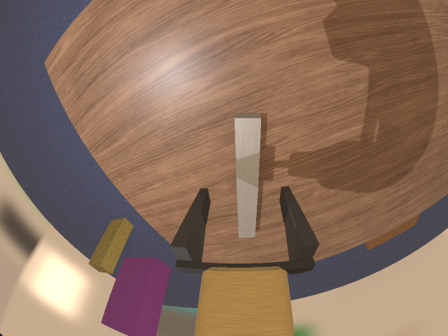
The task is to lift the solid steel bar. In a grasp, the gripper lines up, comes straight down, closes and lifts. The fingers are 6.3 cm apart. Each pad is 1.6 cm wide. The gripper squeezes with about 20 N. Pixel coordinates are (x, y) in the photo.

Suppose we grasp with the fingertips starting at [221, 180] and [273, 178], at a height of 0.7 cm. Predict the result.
It's held firmly, and lifts cleanly.
